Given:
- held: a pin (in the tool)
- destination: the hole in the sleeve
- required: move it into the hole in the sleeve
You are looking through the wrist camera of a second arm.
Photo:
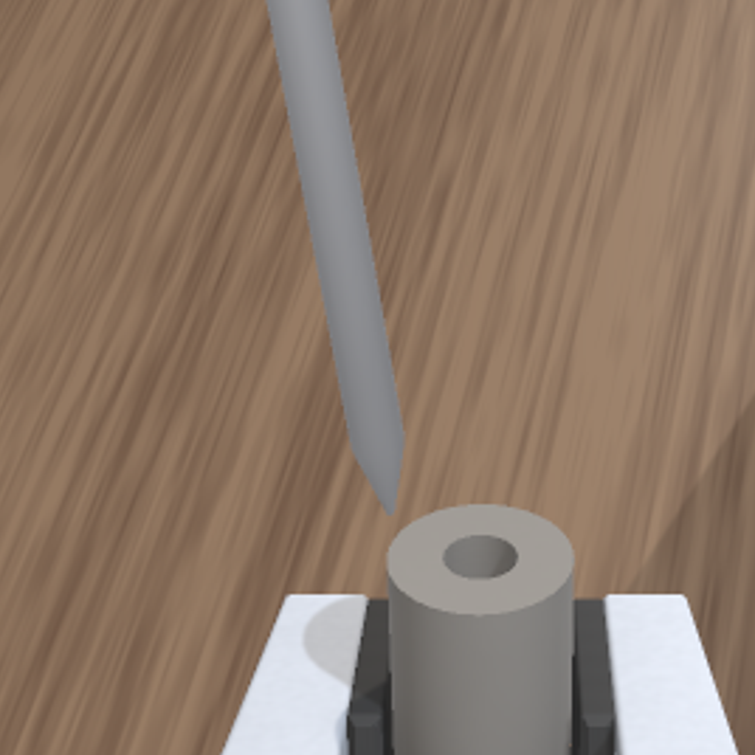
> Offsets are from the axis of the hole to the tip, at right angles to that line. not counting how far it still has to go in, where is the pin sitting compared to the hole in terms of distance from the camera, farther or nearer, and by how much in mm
nearer, 5.1 mm
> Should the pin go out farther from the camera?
Yes
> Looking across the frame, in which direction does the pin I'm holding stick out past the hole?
To the left.
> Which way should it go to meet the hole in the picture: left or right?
Right
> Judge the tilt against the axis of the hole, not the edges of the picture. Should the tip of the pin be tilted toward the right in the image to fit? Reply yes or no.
no
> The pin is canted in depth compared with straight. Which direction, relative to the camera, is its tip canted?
Toward the camera
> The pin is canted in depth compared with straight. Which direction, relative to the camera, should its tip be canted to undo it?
Away from the camera
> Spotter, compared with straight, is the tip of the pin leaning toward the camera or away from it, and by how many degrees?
Toward the camera, 2°
